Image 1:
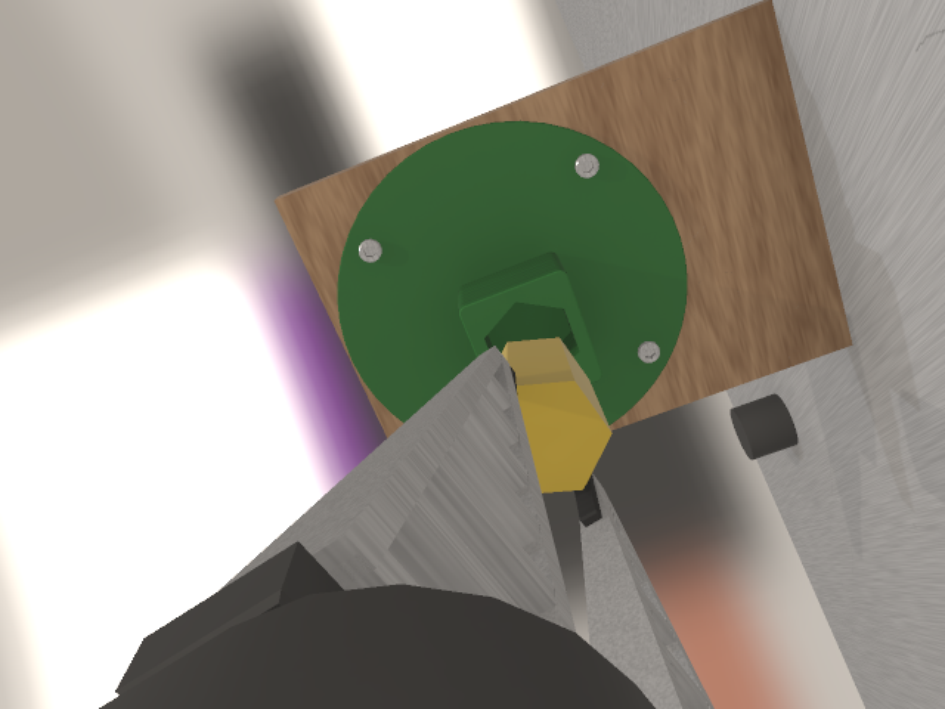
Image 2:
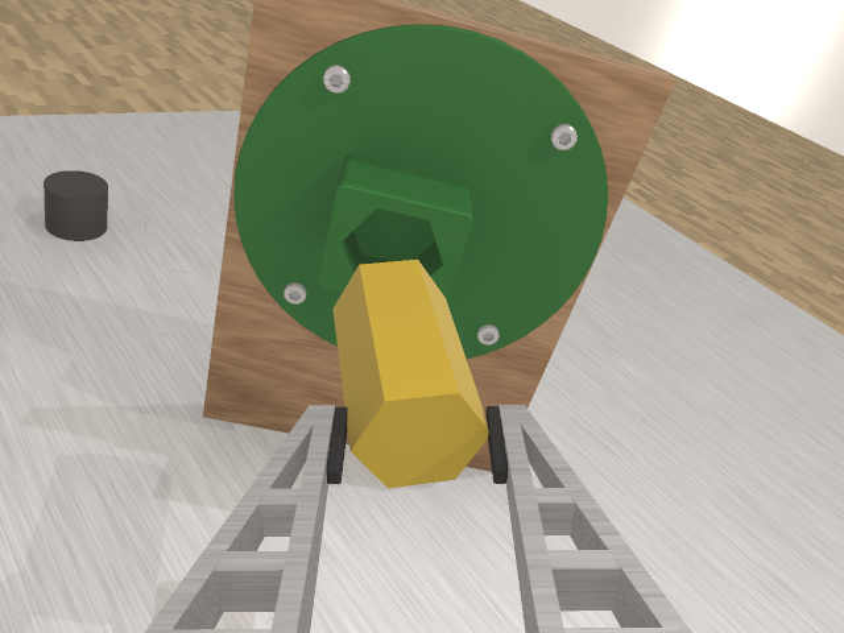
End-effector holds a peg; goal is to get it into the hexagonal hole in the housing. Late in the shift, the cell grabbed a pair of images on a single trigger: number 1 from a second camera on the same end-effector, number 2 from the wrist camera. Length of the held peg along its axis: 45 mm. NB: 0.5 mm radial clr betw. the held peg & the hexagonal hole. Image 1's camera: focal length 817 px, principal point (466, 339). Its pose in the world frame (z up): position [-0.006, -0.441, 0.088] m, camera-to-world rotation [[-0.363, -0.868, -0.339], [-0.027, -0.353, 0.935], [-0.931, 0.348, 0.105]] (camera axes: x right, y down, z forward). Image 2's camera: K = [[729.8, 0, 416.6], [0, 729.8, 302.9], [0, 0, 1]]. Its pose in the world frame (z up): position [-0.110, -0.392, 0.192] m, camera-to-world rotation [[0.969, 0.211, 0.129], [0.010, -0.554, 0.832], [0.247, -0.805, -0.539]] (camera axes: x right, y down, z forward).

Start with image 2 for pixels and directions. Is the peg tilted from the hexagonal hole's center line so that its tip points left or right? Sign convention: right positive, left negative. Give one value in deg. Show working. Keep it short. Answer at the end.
Tip at (389, 303)
30 mm back along its center line: (409, 388)
If it were straight, that would be at (383, 385)
The difference has a component of 25.8 px right
At about 4.91 px/mm, that's 25.8 / 4.91 = 5.3 mm
Its rear end leans asin(5.3 / 30) = 10° that way, so its tip points left
Answer: -10

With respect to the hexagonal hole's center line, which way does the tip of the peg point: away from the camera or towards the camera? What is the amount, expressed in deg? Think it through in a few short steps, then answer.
If it were straight, the peg would be seen about 34° from end-on
It's seen about 36° from end-on
Its rear end leans 36 - 34 = 2° away from the camera, so its tip points towards the camera
Answer: towards, 2°

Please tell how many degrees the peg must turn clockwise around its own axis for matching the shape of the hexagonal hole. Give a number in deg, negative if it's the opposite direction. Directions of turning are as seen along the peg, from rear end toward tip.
14

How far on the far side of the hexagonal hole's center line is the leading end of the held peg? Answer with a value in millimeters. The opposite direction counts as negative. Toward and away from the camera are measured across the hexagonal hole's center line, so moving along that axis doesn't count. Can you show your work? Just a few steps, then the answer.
Image 2: tip at (389, 303), hexagonal hole at (392, 253)
Image 1: tip at (536, 383), hexagonal hole at (532, 345)
Let g be the gap along the axis, d the offset away from image 2's camera, and s the offset to the right in image 2
s ≈ 0.2 mm
In image 2 it looks 11.8 mm out along the axis: 0.5 g + 0.87 d = 11.8
In image 1 it looks -1.5 mm across the axis (right is positive): 0.97 d - 0.25 s = -1.5
Solving: g = 26.2 mm, d = -1.5 mm
Answer: -1.5
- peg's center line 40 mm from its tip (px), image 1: (544, 430)
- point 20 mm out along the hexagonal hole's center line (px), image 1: (539, 372)
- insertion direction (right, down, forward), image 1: [-0.03, -0.35, 0.94]
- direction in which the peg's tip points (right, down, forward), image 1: [0.04, -0.20, 0.98]
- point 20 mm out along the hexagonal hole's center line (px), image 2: (389, 294)
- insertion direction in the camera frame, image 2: [0.01, -0.55, 0.83]
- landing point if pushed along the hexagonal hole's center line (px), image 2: (393, 248)
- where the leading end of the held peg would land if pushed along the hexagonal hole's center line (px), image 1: (527, 347)

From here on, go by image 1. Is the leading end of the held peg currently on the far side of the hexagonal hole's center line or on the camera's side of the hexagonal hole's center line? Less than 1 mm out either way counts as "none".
none
